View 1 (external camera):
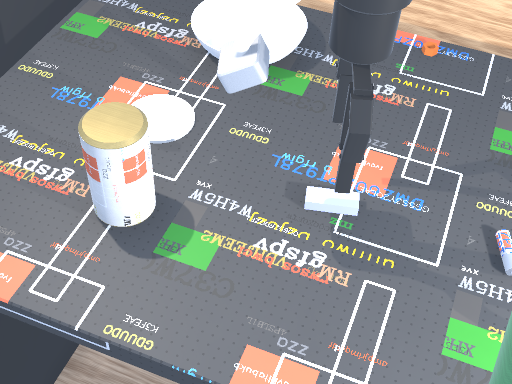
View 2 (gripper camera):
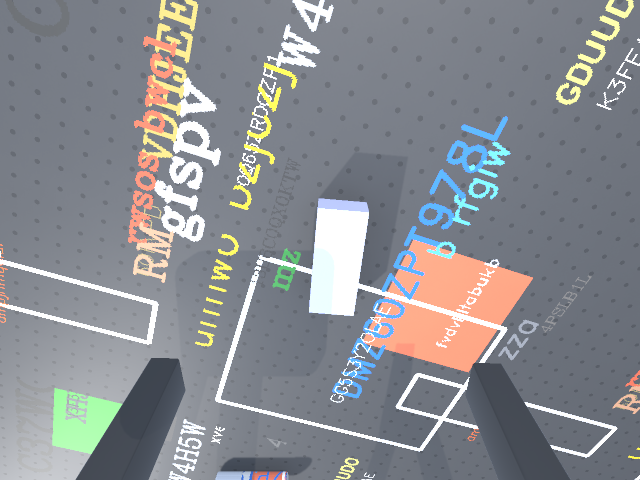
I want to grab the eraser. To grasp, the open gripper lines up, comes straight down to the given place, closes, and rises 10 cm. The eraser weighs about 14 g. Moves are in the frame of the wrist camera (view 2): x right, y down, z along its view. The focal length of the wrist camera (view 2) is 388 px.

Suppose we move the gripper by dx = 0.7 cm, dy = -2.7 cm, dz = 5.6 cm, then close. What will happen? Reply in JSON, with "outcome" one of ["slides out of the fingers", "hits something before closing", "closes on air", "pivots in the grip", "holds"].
{"outcome": "closes on air"}

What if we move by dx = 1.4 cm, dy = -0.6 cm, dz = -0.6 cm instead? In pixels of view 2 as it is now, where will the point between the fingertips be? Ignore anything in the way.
(371, 364)

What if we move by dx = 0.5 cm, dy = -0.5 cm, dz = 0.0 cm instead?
(341, 362)
